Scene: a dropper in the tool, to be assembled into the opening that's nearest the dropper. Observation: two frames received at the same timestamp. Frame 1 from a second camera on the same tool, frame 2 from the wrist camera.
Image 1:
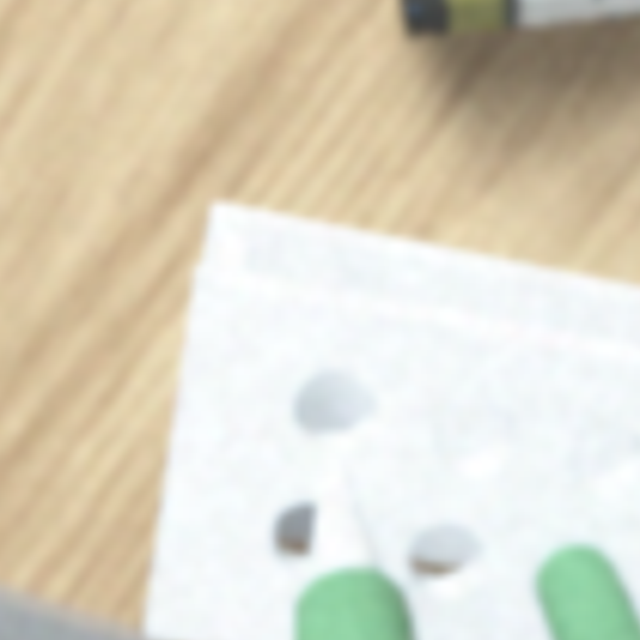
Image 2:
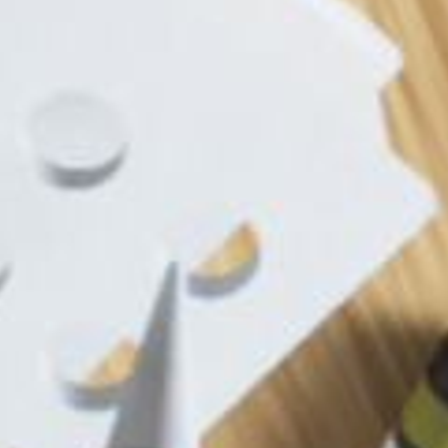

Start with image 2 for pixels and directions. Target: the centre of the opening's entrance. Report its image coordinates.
(208,252)

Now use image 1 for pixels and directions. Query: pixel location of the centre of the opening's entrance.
(334,409)

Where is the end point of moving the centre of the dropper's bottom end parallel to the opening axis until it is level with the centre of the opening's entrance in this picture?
(332,439)

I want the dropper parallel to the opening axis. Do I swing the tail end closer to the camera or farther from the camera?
Closer

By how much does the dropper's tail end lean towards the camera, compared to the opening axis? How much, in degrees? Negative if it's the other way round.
-1.7

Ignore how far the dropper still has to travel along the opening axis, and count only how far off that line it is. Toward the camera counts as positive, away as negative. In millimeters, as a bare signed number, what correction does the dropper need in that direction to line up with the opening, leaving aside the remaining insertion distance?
4.1

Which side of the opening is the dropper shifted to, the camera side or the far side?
The far side, 4.1 mm.

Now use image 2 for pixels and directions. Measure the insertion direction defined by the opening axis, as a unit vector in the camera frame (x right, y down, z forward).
[0.00, -0.36, 0.93]

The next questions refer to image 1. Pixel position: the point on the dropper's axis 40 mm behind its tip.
(350,604)

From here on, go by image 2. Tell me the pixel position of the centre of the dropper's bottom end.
(174,269)

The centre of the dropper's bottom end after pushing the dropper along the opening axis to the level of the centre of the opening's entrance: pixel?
(176,230)

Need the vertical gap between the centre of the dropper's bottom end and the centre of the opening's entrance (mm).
8.8 mm

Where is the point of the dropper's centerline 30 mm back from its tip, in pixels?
(154,428)

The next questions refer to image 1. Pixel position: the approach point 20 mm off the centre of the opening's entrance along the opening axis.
(339,461)

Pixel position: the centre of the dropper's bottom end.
(333,462)

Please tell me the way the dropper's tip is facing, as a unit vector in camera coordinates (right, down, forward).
[-0.16, -0.43, 0.89]
